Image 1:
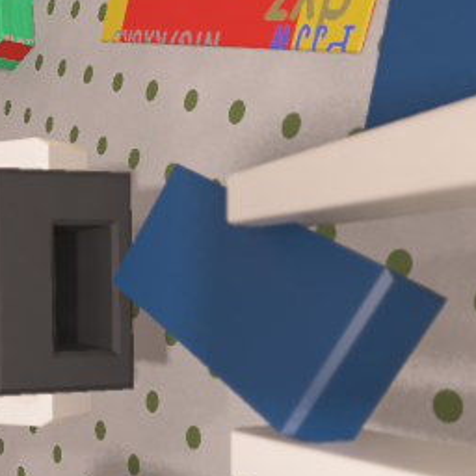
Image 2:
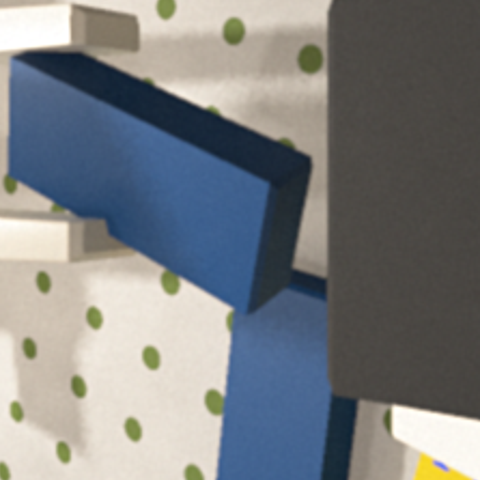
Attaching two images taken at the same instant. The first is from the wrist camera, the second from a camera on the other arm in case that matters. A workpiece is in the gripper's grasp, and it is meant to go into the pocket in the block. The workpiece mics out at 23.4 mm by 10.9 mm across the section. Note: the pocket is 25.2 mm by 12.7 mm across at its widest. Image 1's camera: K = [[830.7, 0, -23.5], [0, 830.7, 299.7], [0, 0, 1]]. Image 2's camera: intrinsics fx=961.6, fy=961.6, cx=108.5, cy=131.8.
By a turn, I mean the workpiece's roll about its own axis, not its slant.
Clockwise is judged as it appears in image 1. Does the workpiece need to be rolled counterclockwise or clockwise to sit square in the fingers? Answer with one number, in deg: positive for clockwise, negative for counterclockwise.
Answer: -22

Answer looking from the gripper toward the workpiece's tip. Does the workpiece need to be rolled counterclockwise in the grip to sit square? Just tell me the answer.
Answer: Yes
